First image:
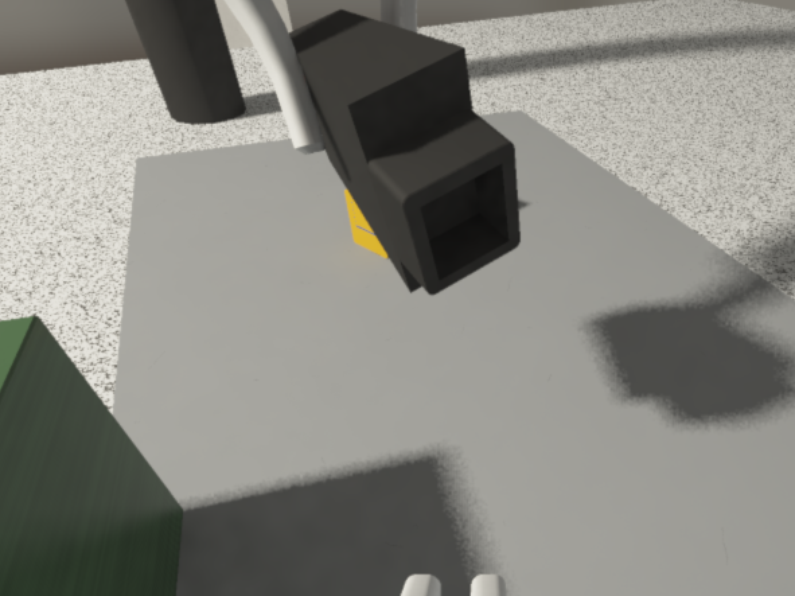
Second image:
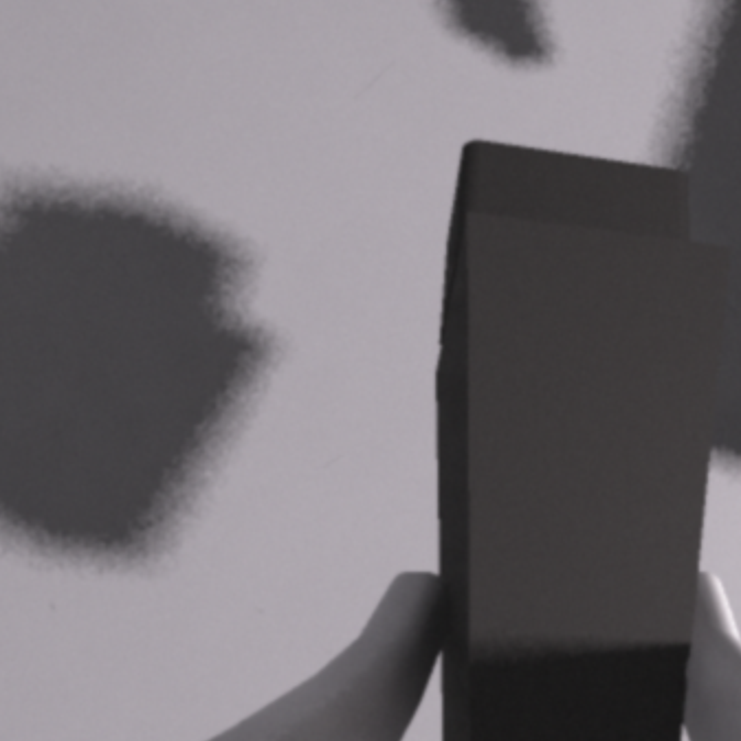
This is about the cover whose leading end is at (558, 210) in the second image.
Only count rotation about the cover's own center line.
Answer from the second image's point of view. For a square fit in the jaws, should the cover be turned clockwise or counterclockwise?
counterclockwise

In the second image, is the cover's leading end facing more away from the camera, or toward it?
away

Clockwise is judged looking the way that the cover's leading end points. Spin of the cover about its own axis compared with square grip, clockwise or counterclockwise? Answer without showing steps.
clockwise

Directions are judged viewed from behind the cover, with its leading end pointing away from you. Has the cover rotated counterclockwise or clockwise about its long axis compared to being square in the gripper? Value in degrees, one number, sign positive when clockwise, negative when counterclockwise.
14

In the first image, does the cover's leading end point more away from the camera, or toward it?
toward
